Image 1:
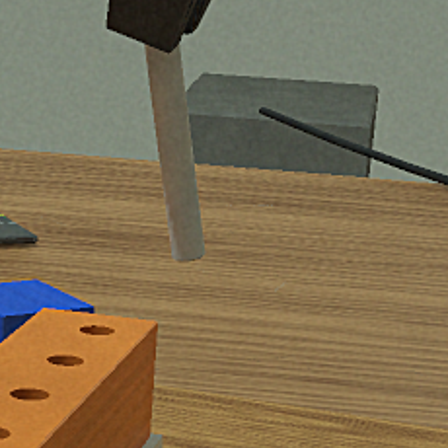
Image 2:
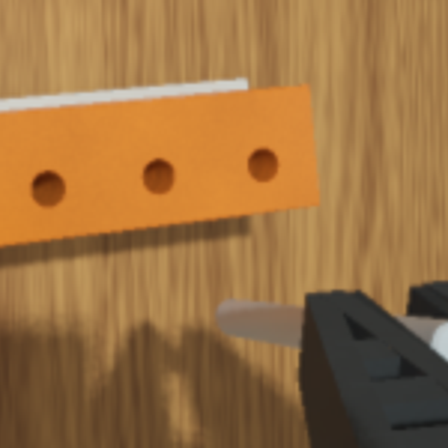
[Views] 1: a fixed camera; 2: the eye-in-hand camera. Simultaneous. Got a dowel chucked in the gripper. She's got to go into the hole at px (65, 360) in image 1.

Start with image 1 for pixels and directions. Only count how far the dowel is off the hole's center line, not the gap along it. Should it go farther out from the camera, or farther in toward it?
Farther out from the camera, 5.2 mm.
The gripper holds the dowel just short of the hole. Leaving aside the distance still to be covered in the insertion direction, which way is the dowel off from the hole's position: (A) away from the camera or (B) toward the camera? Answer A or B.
B
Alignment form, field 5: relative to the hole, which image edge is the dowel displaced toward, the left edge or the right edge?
Right edge
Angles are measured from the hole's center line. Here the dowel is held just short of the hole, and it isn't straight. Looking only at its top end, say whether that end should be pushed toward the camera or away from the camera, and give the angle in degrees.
Away from the camera, 4.4°
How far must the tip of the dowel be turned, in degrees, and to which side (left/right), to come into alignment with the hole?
11.1 degrees, left
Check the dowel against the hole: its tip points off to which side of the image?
Right
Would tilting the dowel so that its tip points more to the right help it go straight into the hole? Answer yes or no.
no
